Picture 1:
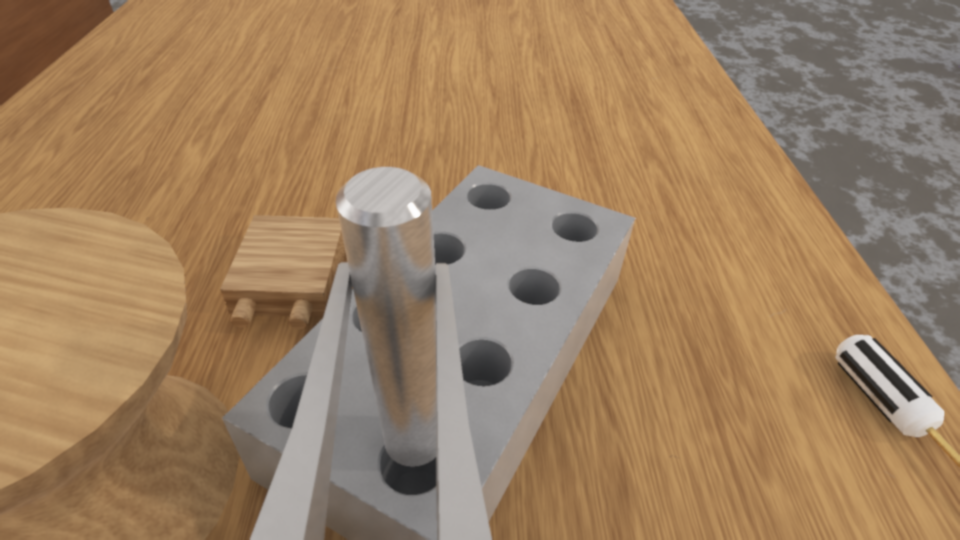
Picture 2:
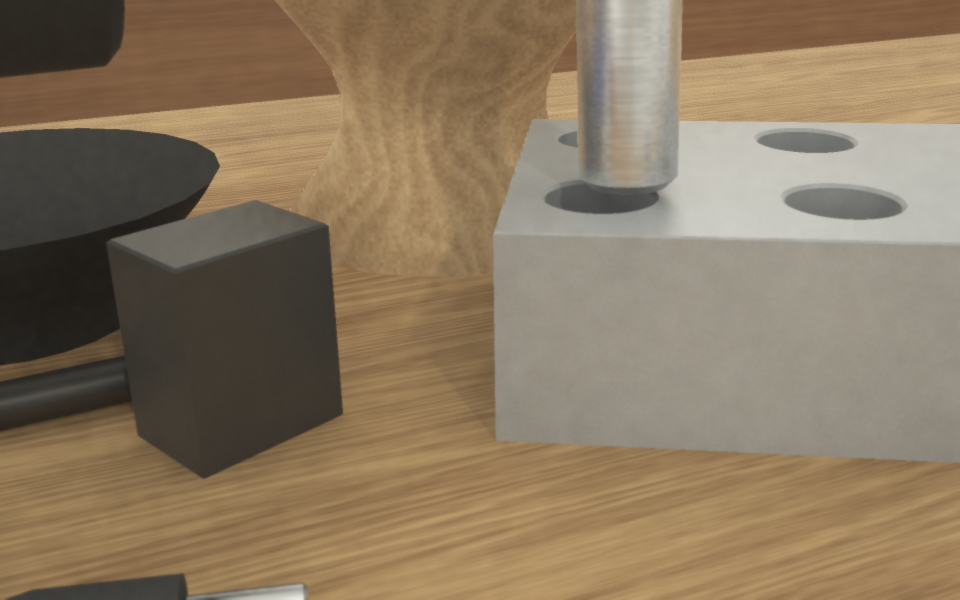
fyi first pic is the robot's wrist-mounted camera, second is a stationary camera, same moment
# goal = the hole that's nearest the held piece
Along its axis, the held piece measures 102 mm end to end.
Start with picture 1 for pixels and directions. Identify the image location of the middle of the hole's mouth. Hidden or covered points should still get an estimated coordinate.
(414, 461)
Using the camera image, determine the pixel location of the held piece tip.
(415, 441)
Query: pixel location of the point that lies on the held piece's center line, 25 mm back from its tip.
(409, 398)
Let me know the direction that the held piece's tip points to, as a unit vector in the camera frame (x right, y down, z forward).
[-0.01, 0.72, 0.70]
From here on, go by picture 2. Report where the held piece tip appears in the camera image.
(627, 183)
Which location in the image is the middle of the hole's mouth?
(599, 195)
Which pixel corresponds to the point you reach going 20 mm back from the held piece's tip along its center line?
(628, 83)
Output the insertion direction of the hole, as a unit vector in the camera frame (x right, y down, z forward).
[0.02, 0.92, 0.39]
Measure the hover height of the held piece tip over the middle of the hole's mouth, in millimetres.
1.6 mm
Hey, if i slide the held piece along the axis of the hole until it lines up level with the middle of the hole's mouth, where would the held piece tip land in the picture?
(627, 191)
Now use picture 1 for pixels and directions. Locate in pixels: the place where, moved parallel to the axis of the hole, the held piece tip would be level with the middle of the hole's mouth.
(415, 443)
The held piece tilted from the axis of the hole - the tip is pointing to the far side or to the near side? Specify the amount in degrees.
Far side, 1°
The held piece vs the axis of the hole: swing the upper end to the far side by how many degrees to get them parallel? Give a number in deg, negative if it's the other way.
1
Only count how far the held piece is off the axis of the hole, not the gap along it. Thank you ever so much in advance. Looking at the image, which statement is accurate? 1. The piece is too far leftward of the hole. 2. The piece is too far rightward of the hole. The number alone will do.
2
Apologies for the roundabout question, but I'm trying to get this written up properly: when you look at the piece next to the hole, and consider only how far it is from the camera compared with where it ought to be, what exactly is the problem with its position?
It's too far from the camera
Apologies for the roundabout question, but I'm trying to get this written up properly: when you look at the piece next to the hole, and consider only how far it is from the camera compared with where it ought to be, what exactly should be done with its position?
Move it closer to the camera
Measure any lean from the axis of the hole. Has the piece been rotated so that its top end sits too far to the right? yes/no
no
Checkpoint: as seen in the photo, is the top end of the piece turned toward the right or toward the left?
left
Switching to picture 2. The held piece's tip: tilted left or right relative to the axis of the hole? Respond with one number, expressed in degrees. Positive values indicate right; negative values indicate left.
2
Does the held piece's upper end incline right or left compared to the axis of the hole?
Left
